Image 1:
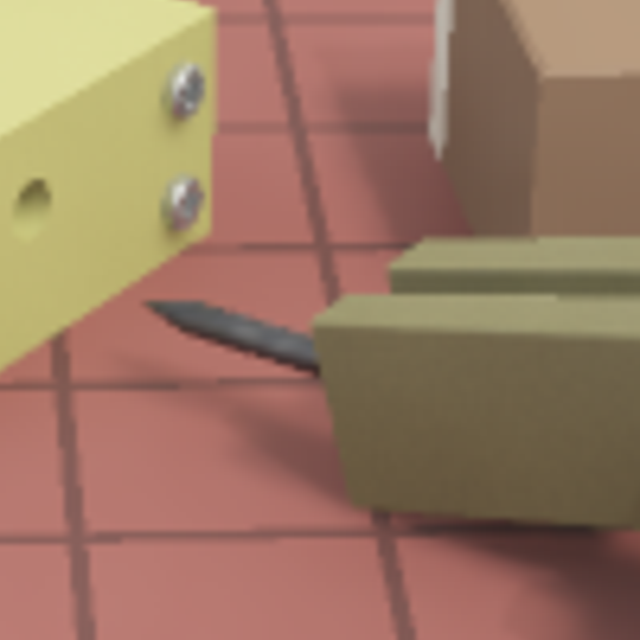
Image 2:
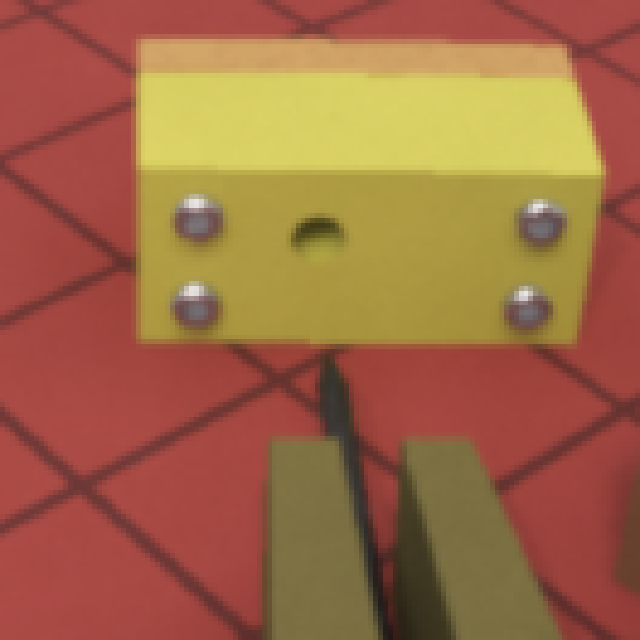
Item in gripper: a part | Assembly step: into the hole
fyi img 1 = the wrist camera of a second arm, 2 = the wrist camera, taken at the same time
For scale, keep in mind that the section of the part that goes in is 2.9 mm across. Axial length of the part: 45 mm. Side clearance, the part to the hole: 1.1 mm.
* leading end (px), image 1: (144, 302)
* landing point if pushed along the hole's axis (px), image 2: (318, 281)
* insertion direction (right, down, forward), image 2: [0.00, -0.70, 0.71]
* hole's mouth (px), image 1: (31, 209)
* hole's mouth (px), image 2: (318, 239)
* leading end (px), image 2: (326, 354)
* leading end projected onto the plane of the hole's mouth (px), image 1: (33, 264)
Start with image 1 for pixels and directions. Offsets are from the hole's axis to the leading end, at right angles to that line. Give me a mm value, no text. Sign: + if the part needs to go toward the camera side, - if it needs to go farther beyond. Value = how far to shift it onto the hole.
2.8
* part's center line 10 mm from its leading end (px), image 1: (251, 336)
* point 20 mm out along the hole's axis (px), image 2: (334, 378)
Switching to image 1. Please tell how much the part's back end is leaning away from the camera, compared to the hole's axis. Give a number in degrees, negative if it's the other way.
2
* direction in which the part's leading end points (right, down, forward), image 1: [-0.87, -0.32, 0.37]
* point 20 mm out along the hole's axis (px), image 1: (239, 280)
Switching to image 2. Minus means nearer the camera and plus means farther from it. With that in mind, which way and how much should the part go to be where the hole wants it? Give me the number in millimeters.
-4.9 mm
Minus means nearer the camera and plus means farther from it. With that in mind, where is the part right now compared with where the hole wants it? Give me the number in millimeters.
+4.9 mm
